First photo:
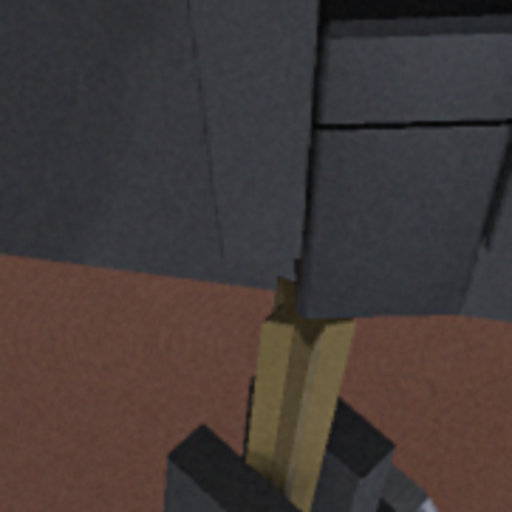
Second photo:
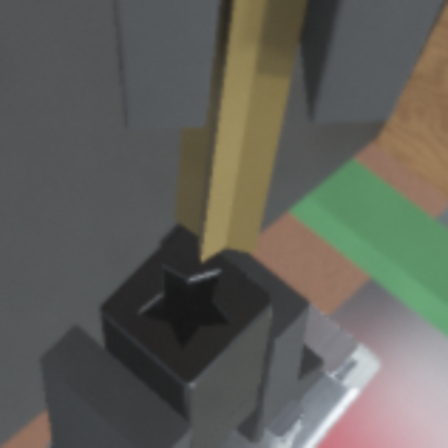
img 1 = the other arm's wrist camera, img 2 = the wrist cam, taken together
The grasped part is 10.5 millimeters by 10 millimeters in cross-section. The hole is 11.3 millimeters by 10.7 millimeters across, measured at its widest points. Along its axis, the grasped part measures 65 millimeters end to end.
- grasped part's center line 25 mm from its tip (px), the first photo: (291, 405)
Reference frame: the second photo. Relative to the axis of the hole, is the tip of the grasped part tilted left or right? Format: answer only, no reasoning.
left
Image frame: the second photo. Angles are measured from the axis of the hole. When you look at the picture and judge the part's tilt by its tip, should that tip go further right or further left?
The tip should go further right.
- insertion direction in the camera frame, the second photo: [0.12, 0.43, 0.89]
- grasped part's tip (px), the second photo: (219, 226)
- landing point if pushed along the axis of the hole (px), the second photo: (216, 268)
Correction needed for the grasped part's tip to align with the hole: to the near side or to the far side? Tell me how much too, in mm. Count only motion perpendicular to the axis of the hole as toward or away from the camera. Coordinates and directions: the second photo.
5.2 mm to the near side
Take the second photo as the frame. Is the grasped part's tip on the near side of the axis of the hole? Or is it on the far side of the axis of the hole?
far side
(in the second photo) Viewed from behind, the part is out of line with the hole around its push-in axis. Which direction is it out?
Clockwise
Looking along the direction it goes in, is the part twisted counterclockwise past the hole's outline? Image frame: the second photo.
No.
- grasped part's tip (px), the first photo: (308, 308)
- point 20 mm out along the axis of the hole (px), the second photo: (187, 236)
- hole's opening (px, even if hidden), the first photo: (375, 250)
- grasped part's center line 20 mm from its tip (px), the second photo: (232, 140)
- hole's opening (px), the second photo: (186, 303)
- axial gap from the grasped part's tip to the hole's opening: 12.5 mm
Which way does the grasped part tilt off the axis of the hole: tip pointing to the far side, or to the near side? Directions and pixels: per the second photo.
near side
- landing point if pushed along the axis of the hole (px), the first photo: (313, 248)
